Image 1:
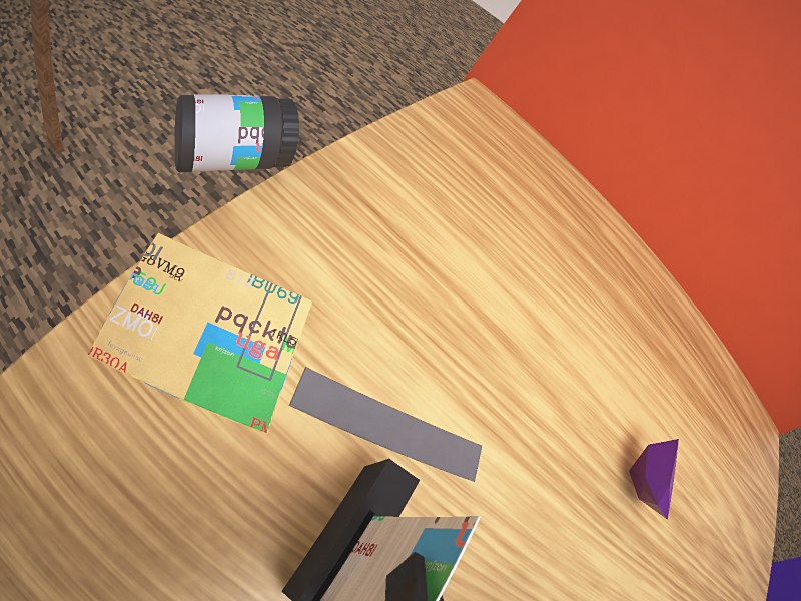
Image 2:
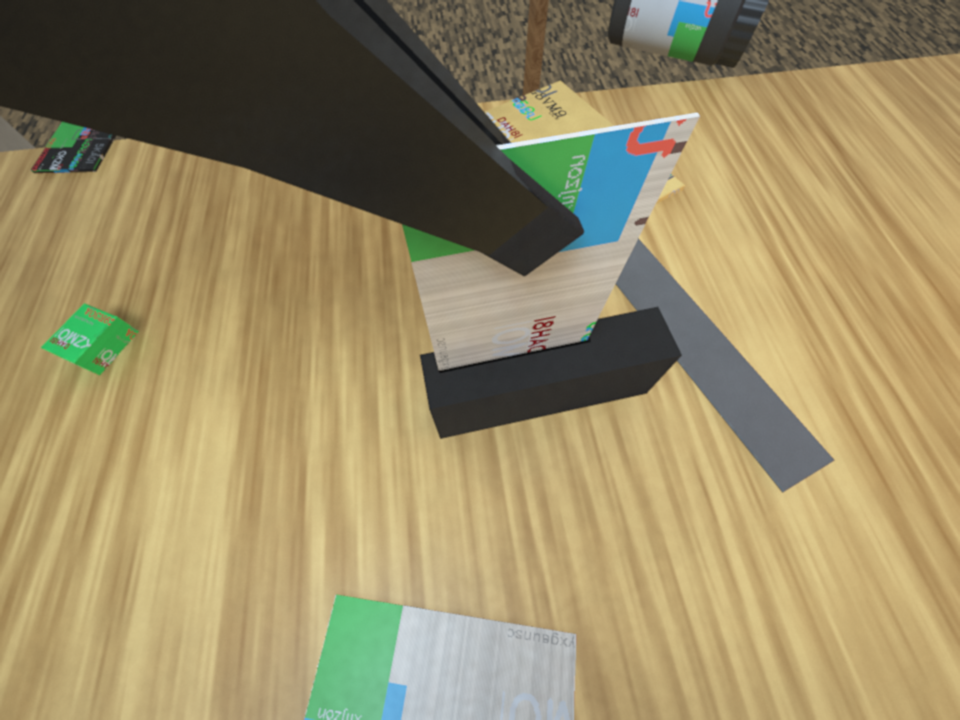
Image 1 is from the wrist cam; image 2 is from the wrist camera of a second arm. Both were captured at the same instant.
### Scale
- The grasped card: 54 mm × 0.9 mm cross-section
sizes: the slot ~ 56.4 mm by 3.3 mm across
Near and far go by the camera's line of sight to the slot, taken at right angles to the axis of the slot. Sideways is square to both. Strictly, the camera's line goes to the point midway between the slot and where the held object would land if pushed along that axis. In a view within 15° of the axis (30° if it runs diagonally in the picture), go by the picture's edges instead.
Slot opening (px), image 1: (344, 556)
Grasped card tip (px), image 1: (347, 560)
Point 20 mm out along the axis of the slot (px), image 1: (358, 560)
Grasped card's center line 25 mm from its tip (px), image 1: (367, 566)
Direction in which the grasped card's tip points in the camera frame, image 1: [-0.46, 0.42, 0.78]
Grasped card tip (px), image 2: (513, 353)
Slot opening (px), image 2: (515, 353)
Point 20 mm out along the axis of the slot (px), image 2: (519, 324)
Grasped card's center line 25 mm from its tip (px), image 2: (519, 319)
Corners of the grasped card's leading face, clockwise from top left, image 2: (442, 367), (582, 338), (583, 340), (442, 369)
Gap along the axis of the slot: 2.7 mm
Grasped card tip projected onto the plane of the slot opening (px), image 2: (513, 357)
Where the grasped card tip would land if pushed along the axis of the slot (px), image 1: (345, 559)
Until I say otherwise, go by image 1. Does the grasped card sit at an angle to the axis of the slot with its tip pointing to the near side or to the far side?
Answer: Near side
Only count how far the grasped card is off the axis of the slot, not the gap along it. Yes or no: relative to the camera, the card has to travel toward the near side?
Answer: Yes
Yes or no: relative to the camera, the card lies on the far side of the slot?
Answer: Yes
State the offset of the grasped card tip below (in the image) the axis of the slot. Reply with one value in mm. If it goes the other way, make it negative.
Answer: +1.5
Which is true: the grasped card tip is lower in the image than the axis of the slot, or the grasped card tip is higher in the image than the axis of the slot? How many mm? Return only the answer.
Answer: 1.5 mm lower
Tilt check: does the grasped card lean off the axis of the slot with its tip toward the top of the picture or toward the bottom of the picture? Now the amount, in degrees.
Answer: 1° up
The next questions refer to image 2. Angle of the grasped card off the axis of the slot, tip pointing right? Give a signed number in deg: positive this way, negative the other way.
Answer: -1
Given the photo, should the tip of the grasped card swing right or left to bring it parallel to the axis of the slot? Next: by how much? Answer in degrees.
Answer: 1° right
